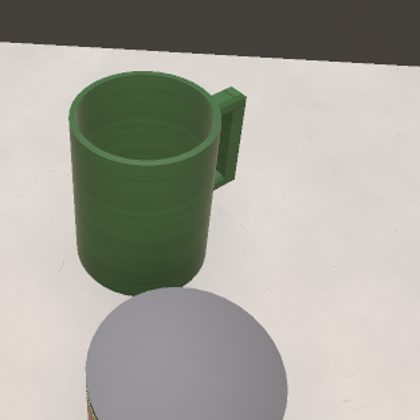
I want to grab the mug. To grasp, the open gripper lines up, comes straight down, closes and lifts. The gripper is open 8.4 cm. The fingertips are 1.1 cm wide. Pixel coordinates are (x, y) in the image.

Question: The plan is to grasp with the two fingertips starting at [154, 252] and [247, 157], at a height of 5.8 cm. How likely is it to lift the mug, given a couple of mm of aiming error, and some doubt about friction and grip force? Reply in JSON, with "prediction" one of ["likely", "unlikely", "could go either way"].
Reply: {"prediction": "unlikely"}
